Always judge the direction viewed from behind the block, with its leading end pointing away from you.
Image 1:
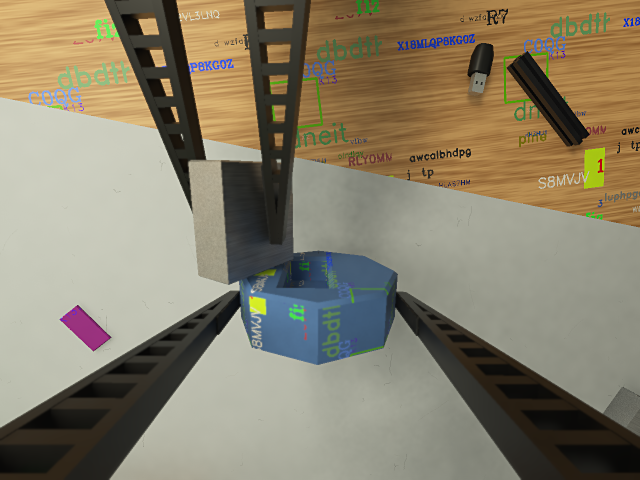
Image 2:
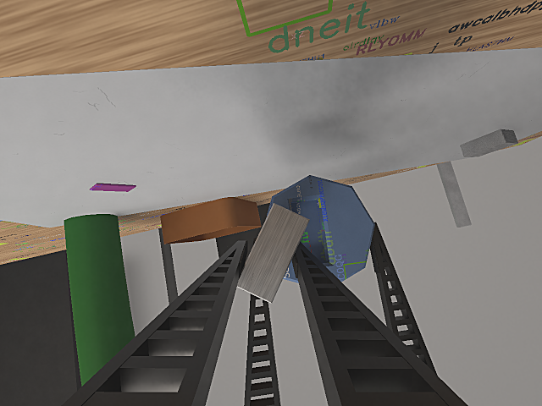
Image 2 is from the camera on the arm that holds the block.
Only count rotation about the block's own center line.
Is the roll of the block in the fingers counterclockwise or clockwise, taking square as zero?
clockwise

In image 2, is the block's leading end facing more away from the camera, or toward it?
away
